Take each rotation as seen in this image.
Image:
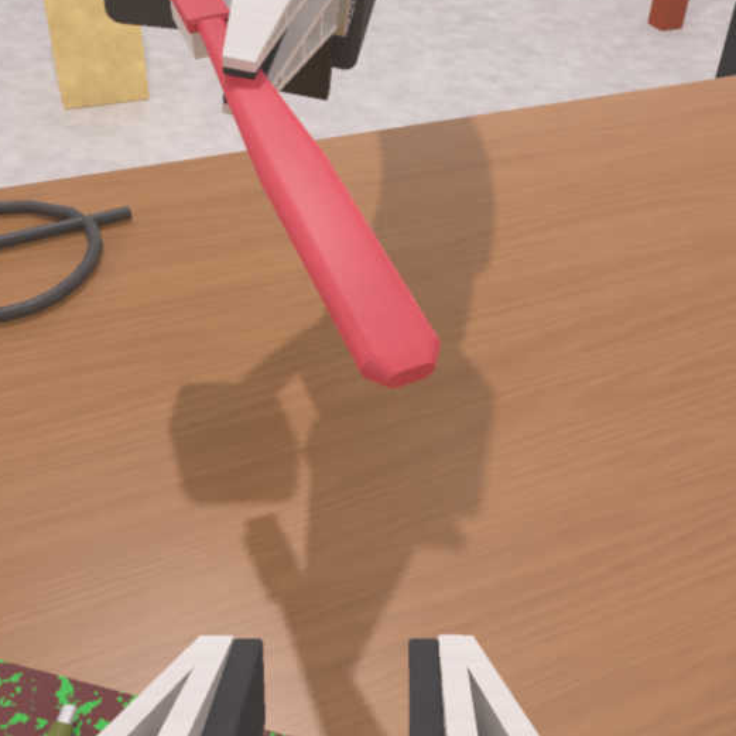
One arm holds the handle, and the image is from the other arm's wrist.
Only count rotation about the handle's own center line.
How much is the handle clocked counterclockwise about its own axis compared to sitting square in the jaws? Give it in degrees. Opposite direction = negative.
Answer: 5
